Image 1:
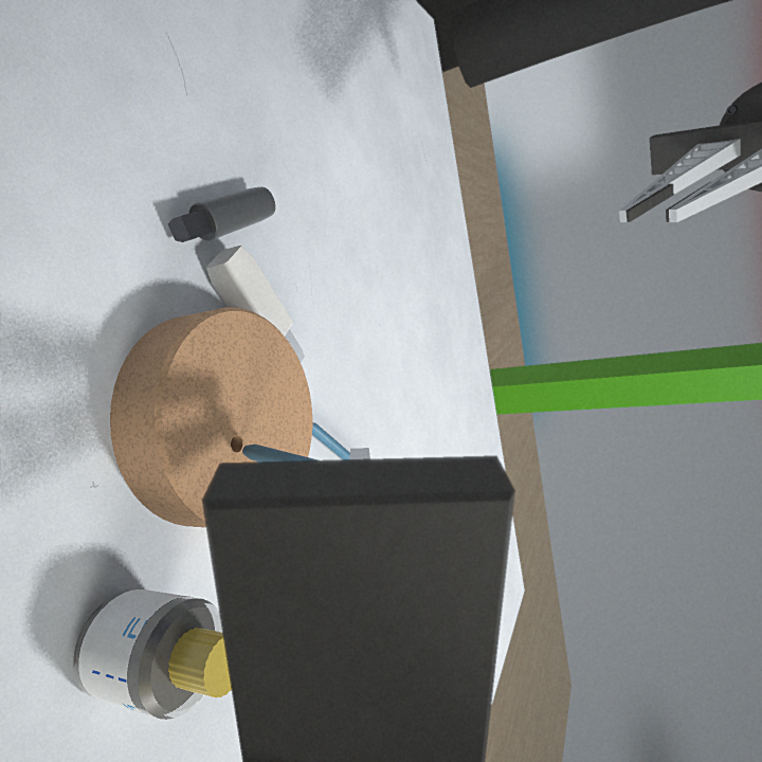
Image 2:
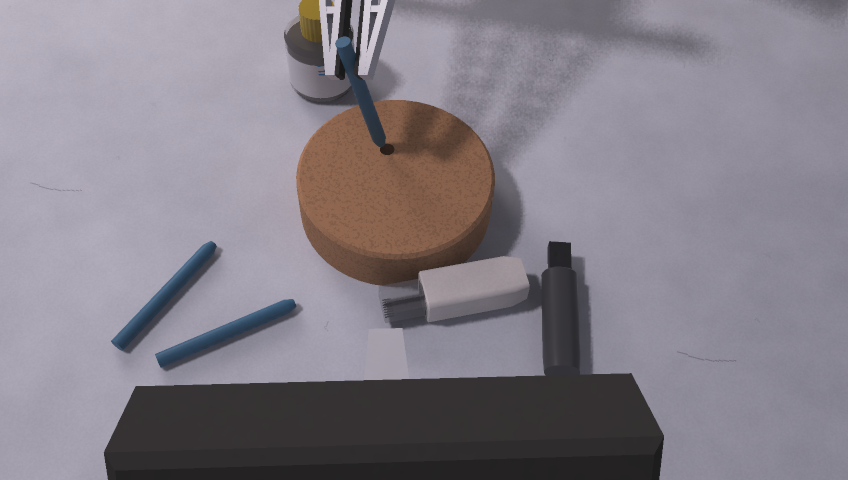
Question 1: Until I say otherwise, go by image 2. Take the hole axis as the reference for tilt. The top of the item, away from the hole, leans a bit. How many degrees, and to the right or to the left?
14° to the left

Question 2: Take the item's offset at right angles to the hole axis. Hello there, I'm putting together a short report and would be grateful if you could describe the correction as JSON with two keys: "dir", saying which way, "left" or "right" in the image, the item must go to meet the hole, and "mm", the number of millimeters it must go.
{"dir": "right", "mm": 2.2}

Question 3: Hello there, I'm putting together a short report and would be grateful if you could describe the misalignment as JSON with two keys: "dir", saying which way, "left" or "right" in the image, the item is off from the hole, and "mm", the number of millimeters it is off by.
{"dir": "left", "mm": 2.2}

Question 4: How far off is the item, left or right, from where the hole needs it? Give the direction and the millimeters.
2.2 mm left

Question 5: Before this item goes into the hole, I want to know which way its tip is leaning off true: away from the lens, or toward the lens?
Toward the lens

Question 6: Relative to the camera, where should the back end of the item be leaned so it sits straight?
Toward the camera

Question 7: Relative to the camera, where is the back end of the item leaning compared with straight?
Away from the camera
